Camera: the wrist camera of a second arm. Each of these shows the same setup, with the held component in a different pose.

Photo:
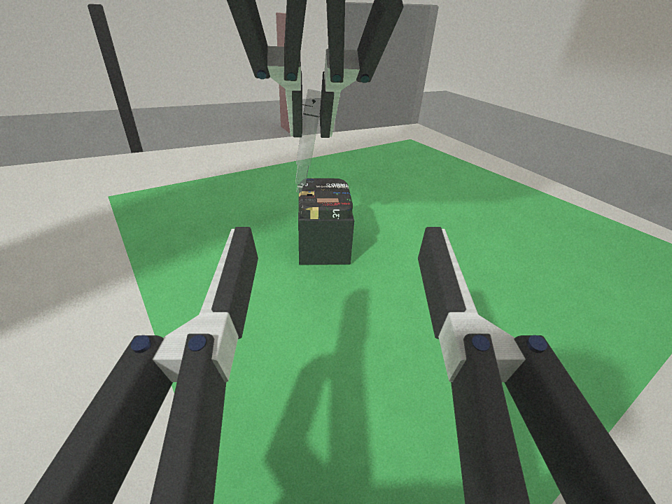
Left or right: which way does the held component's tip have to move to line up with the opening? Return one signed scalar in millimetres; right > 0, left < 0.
8
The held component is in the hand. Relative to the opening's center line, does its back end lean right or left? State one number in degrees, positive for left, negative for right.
-9
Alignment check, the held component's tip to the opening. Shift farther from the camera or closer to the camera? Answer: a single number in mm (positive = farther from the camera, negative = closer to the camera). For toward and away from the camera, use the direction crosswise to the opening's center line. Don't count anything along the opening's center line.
3
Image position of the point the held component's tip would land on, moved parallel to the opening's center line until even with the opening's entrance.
[299, 196]

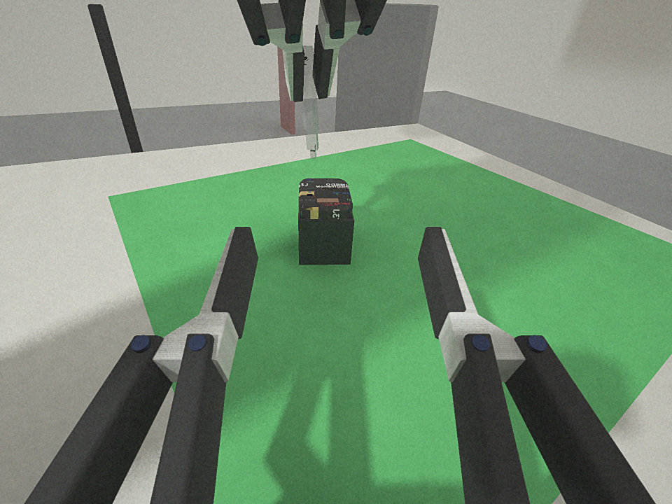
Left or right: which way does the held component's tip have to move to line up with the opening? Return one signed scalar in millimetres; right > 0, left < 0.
-3
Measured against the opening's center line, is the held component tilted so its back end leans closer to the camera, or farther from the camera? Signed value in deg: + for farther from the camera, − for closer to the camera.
-10
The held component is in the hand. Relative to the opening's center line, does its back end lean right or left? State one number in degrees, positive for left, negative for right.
5
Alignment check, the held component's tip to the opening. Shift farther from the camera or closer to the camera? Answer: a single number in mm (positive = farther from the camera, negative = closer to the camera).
-2
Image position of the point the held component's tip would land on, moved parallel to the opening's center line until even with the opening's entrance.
[313, 193]

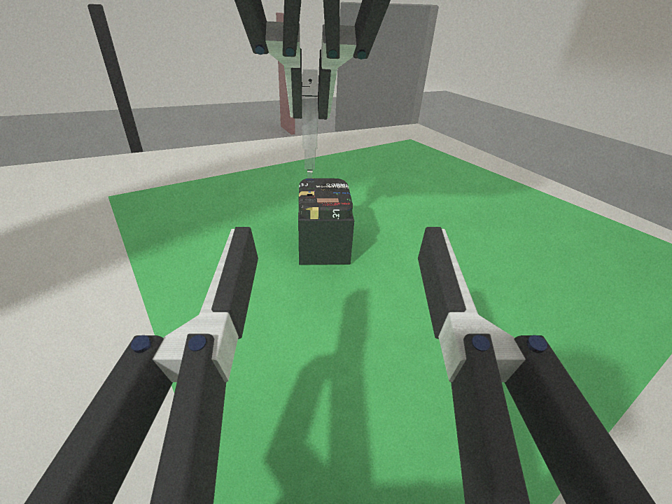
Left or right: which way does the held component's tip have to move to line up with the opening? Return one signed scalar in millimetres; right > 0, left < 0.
0
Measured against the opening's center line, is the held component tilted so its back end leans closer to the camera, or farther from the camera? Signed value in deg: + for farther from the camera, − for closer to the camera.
0
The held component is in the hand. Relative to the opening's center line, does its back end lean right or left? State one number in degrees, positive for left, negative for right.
0
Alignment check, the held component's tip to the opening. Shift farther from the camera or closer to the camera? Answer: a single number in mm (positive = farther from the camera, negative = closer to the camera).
0
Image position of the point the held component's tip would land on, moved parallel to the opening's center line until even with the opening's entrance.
[309, 194]

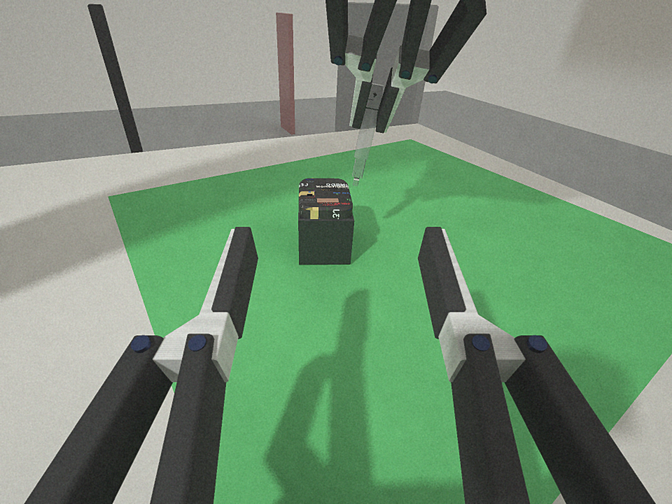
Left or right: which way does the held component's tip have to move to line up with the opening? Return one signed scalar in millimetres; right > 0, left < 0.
-34
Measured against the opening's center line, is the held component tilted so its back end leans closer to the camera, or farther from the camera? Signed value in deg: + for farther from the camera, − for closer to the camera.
0
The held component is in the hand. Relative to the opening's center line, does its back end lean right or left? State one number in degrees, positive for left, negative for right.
-7
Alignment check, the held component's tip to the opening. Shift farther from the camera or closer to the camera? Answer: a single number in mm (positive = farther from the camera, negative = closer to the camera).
-5
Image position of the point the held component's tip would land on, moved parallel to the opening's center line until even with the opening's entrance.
[354, 194]

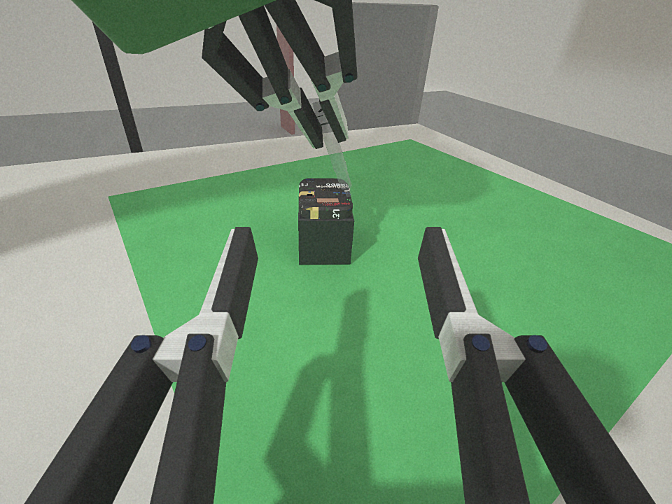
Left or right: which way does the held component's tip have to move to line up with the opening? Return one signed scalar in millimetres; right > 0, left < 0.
-30
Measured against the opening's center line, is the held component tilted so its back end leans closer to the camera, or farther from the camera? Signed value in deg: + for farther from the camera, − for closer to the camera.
-1
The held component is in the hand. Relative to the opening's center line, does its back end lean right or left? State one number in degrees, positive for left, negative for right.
20
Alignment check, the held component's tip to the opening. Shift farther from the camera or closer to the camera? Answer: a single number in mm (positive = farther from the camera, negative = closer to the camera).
0
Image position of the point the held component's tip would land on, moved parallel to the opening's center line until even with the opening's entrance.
[349, 196]
